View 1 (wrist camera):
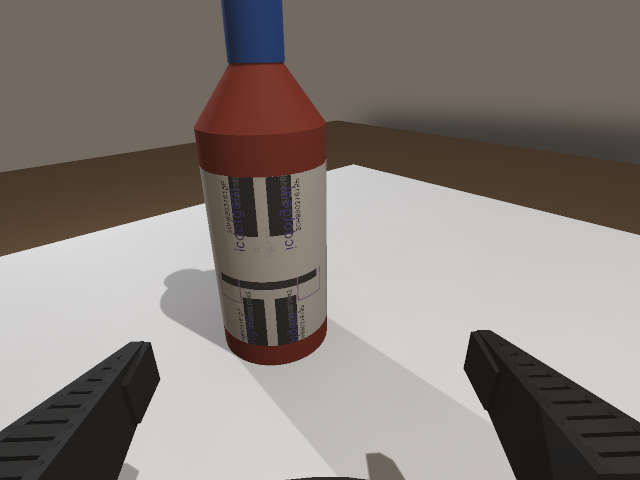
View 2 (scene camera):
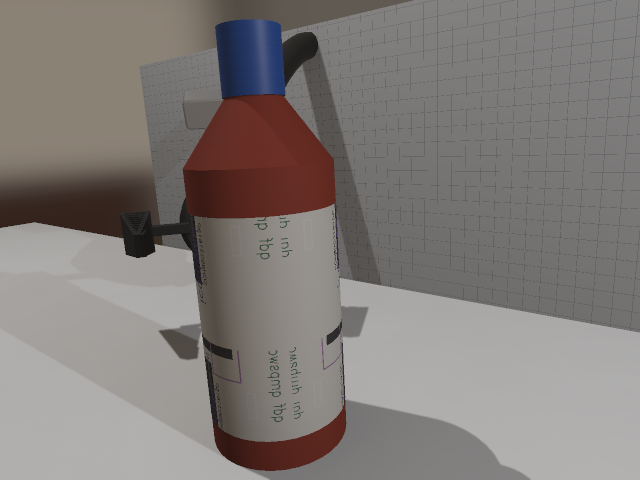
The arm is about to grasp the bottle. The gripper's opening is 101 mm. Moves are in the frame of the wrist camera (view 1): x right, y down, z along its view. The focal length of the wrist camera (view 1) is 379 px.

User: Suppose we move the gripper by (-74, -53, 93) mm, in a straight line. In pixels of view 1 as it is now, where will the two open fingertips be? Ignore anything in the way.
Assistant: (96, 215) and (274, 210)

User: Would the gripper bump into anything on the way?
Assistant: Yes
